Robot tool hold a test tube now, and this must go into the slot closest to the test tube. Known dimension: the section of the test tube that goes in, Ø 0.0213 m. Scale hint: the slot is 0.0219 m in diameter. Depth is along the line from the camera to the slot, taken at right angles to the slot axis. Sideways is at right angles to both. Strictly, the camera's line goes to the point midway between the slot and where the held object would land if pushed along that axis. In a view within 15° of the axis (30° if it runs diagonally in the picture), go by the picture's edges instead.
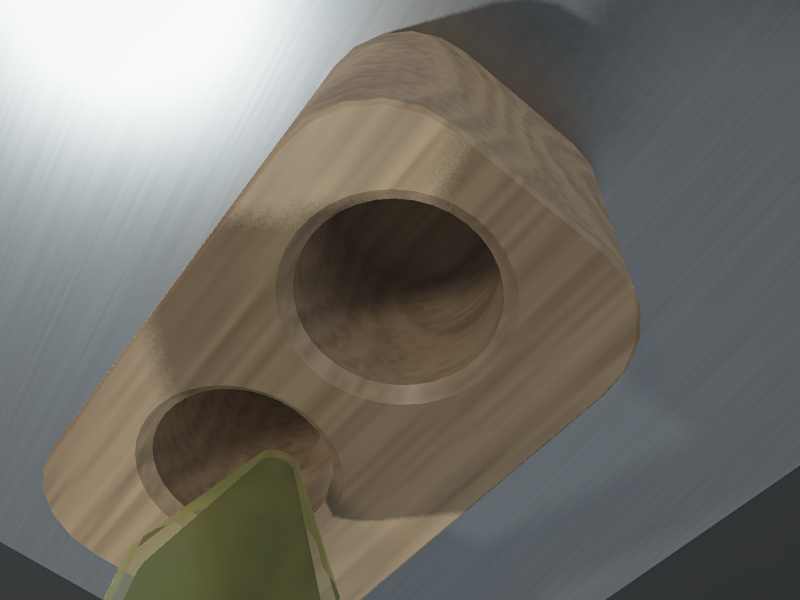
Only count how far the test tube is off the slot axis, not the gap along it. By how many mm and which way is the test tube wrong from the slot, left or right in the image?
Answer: 3.9 mm right

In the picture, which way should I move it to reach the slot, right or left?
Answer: left

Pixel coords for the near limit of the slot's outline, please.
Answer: (263, 403)

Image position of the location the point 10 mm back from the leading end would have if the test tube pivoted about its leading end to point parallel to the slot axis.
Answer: (254, 532)

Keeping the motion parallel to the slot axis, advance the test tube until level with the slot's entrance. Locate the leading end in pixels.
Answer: (279, 459)

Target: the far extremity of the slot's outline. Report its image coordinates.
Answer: (216, 534)

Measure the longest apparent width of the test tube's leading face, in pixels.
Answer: 47

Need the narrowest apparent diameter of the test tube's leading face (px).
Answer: 35

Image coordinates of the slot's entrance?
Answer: (239, 472)

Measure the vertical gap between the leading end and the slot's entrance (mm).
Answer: 1.4

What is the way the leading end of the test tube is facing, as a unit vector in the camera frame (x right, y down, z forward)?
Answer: [0.09, -0.48, 0.87]

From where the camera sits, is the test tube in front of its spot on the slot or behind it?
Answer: in front

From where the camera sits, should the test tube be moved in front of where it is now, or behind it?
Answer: behind
